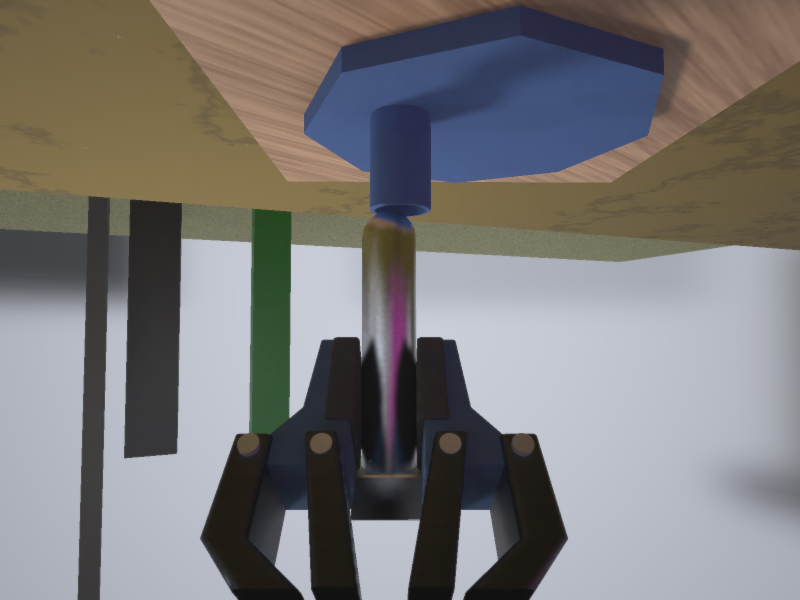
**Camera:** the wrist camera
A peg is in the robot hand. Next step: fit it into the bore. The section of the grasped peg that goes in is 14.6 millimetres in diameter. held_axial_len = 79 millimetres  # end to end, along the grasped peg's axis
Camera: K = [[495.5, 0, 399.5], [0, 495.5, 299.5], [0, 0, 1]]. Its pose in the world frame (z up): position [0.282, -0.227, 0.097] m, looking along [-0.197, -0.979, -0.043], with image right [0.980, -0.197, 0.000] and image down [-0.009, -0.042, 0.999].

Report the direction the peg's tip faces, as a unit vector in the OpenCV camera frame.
[0.00, -1.00, 0.05]
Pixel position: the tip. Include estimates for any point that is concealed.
x=389, y=211
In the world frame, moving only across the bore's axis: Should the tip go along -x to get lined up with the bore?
No
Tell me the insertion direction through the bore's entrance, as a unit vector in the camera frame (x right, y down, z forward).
[0.00, -1.00, 0.04]
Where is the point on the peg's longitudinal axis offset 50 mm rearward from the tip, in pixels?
x=388, y=397
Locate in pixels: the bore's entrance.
x=400, y=211
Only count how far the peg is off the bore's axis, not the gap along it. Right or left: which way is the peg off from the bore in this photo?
It's off to the left.
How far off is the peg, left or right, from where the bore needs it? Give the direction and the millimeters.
3.1 mm left
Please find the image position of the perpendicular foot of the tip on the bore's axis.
x=400, y=217
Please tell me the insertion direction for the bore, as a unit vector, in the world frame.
[0.00, 0.00, -1.00]
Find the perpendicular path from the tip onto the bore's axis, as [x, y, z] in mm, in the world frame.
[1.4, -8.3, 0.0]
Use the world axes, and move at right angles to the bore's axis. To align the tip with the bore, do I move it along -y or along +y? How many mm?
-y, 8.3 mm
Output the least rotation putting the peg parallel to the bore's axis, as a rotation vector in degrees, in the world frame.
[0, 0, 0]
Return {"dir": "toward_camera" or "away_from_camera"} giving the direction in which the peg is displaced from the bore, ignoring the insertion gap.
{"dir": "toward_camera"}
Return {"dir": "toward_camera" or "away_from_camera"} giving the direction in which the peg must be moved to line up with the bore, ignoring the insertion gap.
{"dir": "away_from_camera"}
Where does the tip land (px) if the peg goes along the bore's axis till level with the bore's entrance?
x=389, y=204
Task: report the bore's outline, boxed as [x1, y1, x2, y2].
[374, 204, 426, 216]
